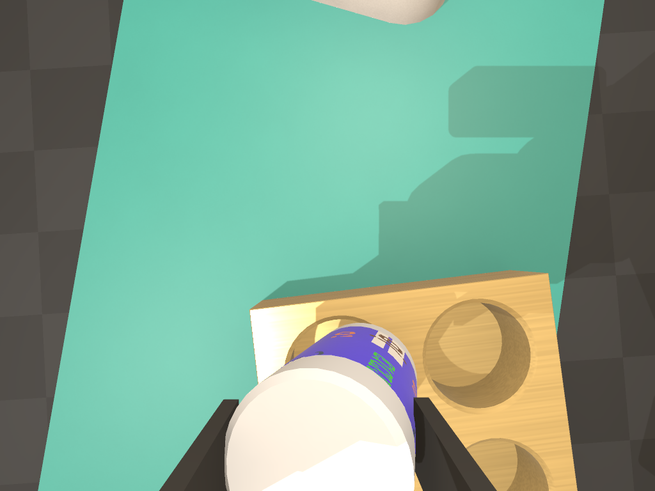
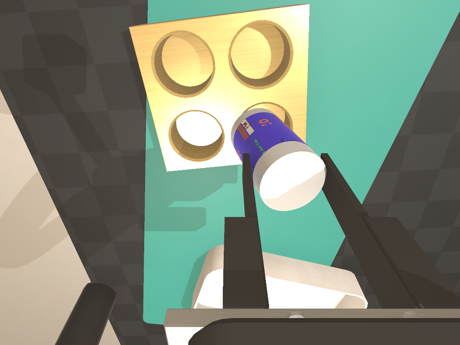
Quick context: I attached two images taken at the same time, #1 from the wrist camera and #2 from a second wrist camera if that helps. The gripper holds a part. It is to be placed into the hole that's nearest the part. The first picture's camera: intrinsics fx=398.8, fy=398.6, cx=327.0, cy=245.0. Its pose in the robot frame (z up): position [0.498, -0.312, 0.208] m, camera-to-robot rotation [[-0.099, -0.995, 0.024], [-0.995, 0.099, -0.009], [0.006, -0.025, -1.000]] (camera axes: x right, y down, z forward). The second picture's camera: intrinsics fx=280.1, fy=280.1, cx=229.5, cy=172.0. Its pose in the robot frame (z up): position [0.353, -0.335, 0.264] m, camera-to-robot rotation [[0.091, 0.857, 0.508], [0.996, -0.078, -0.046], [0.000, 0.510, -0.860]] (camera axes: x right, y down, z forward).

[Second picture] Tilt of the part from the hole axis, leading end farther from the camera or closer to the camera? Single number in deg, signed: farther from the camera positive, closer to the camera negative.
-5
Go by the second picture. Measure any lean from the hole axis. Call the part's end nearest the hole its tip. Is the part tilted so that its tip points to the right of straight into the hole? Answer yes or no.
no
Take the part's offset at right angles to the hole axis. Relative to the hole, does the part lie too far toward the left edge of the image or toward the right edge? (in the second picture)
It lies too far toward the left edge.
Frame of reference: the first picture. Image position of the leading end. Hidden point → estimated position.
(362, 376)
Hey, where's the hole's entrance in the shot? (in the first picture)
(341, 373)
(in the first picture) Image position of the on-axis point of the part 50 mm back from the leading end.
(338, 421)
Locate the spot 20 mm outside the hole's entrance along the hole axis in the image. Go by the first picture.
(343, 389)
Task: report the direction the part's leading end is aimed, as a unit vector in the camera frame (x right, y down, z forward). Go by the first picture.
[0.23, 0.05, 0.97]
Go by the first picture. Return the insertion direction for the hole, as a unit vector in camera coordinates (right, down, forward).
[-0.01, 0.02, 1.00]
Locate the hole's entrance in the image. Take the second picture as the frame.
(264, 130)
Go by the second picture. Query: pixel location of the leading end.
(255, 132)
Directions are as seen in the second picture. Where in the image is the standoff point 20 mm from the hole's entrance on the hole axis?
(267, 139)
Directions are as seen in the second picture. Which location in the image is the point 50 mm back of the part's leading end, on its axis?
(277, 161)
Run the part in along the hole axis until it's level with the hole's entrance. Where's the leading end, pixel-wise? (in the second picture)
(254, 130)
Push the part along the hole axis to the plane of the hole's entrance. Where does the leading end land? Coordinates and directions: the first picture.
(361, 372)
